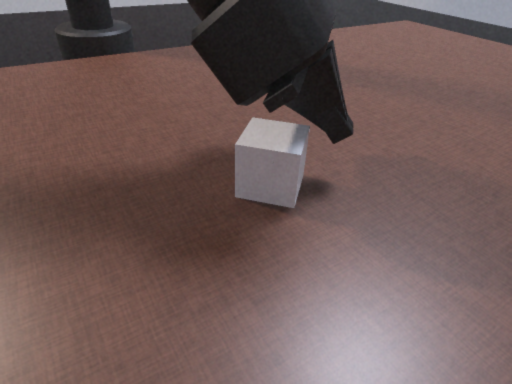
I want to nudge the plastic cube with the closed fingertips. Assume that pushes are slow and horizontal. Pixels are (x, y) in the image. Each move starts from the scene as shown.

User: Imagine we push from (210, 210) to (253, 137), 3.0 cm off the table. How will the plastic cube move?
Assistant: It slides, and turns clockwise by about 40° (seen from above).

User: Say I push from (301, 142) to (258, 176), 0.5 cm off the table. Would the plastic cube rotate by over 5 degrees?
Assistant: Yes.

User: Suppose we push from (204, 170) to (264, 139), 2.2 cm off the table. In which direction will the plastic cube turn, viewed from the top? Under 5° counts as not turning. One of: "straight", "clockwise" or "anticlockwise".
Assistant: clockwise

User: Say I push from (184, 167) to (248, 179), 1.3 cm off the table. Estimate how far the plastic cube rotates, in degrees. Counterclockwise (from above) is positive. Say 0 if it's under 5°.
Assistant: 16

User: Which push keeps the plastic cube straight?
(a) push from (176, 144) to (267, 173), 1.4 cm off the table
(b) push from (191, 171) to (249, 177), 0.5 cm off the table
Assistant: (b)
